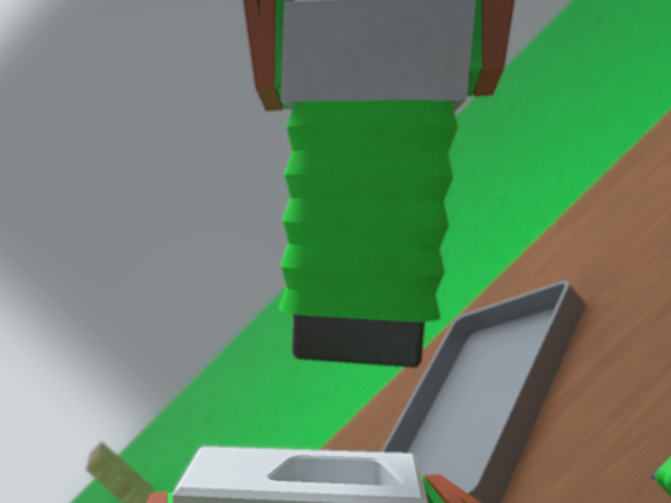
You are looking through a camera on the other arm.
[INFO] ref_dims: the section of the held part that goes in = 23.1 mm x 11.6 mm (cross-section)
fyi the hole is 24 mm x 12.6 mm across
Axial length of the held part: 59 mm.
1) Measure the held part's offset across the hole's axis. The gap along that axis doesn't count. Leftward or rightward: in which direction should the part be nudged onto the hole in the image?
Leftward
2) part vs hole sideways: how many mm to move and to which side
4 mm, left
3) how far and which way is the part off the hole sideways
4 mm right
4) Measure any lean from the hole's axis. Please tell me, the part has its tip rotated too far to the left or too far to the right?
Too far to the left.
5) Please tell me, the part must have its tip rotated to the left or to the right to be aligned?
To the right.
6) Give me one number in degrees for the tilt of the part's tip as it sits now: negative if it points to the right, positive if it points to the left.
+3.4°
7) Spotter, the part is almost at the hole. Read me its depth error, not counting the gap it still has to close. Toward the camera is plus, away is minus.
-2 mm
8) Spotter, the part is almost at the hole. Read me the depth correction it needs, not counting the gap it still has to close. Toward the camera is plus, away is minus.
+2 mm
